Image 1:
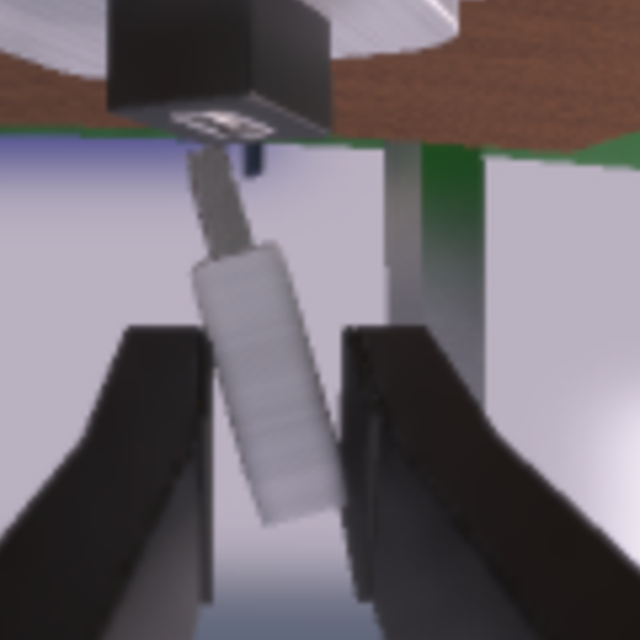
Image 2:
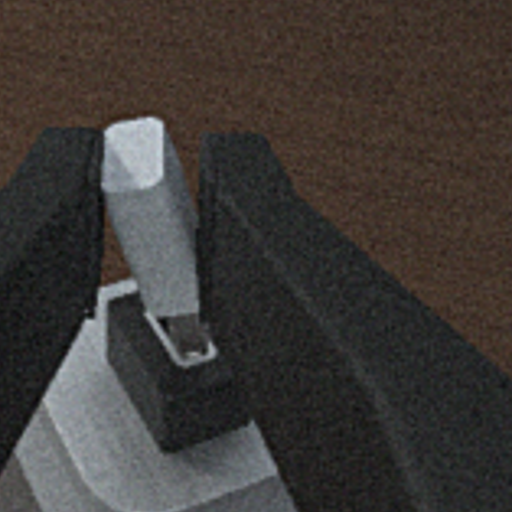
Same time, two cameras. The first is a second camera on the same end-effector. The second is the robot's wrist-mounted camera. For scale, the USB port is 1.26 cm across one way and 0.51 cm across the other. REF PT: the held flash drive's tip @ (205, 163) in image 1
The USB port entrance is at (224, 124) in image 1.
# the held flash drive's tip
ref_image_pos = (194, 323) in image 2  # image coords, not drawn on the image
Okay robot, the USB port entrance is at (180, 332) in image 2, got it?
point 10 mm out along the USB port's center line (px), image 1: (225, 210)
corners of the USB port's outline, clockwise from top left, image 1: (178, 116), (220, 112), (268, 132), (228, 135)
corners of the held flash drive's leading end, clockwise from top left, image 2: (180, 296), (206, 292), (208, 350), (181, 354)
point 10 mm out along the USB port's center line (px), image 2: (182, 290)
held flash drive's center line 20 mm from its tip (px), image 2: (166, 246)
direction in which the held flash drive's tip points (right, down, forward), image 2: [0.27, 0.68, 0.68]
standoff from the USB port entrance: 5.0 mm
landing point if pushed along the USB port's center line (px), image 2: (193, 343)
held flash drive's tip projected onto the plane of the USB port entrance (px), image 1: (205, 119)
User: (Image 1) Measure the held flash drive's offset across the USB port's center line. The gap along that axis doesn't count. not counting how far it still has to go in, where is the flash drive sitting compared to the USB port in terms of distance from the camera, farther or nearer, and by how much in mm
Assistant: nearer, 2.5 mm
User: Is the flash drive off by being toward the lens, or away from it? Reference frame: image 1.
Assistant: Toward the lens, 2.5 mm.
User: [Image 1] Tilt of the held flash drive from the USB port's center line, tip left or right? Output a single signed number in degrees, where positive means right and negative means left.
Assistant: -15
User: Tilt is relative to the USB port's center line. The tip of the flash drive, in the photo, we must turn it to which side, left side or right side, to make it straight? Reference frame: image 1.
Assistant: right
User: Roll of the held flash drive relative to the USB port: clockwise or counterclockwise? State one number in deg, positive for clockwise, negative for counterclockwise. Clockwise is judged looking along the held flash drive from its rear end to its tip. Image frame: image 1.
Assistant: 27
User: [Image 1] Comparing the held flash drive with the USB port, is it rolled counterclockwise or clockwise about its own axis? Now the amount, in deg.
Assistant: 27° clockwise
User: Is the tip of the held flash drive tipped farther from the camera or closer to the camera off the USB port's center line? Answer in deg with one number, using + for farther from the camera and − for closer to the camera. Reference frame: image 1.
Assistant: 7
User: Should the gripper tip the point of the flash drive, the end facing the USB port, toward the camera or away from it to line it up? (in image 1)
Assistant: Toward the camera
